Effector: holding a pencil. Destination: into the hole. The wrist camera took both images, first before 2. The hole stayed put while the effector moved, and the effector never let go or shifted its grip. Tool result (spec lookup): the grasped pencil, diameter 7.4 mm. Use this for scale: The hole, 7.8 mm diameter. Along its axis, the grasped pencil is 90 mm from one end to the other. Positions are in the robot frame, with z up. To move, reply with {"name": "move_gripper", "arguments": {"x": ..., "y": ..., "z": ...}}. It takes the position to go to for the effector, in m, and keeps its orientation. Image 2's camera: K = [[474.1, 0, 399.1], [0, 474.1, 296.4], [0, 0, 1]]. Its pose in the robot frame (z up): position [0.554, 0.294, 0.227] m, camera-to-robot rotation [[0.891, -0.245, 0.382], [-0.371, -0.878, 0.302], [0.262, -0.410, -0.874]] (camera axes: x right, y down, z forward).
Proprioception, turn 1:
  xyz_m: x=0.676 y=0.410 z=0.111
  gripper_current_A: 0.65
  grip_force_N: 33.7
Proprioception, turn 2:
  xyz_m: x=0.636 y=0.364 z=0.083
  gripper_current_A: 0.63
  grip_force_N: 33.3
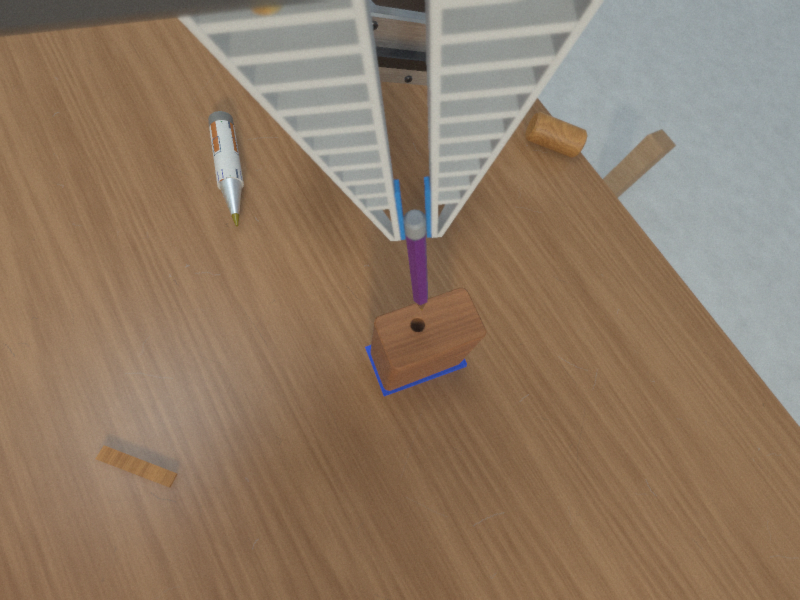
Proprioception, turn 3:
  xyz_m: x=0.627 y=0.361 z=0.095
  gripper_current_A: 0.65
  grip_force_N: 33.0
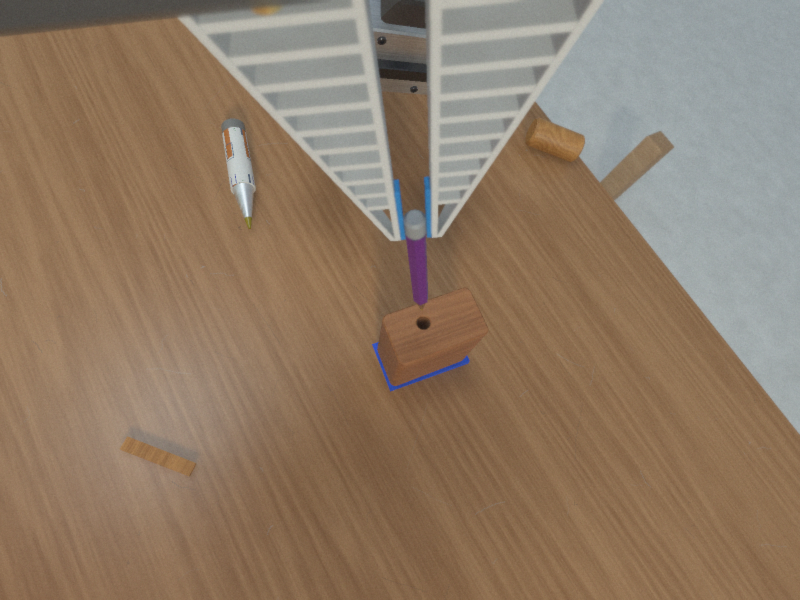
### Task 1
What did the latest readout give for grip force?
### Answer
33.0 N

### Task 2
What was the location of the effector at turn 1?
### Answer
x=0.676 y=0.410 z=0.111
